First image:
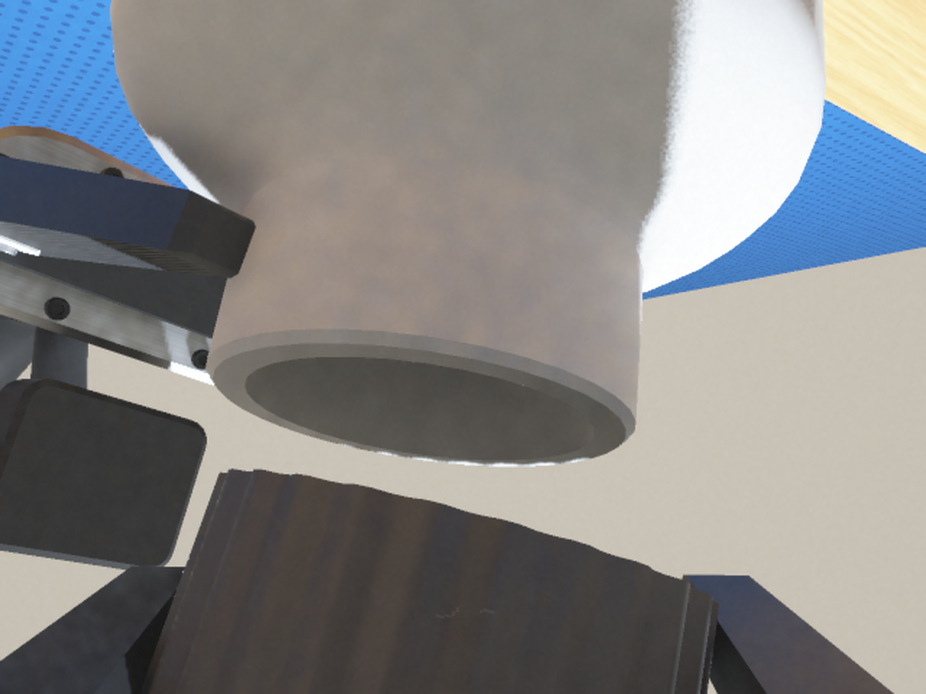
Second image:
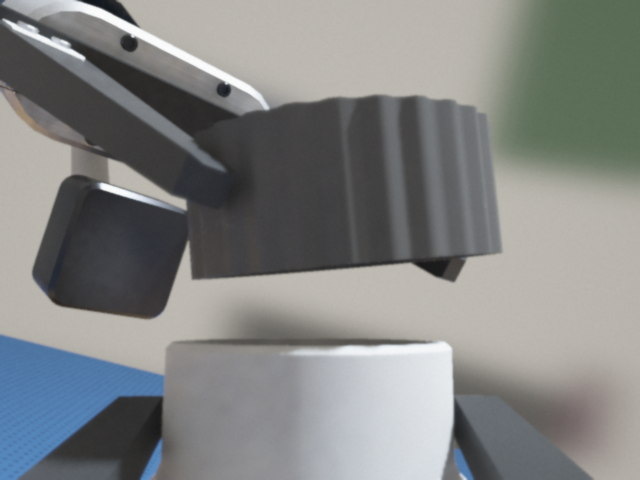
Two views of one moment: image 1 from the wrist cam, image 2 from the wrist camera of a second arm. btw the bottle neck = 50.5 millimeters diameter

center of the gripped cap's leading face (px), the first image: (461, 546)
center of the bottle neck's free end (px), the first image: (419, 418)
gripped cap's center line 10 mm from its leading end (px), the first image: (439, 634)
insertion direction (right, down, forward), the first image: [0.13, -0.93, 0.33]
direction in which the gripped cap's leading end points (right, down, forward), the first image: [0.25, -0.91, 0.33]
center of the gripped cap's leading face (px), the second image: (345, 267)
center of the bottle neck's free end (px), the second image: (308, 341)
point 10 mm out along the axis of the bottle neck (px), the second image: (309, 286)
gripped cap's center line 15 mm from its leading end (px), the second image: (338, 189)
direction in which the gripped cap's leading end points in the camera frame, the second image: [0.09, 0.99, -0.06]
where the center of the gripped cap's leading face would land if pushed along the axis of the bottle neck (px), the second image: (345, 341)
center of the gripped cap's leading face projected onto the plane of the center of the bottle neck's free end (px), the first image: (475, 431)
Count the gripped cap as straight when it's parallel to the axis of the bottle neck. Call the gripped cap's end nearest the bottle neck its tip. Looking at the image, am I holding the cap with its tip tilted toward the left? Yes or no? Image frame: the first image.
No
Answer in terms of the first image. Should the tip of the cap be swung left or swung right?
It should be swung left.
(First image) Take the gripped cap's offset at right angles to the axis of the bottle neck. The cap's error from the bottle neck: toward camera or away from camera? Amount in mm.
Away from camera, 2.5 mm.
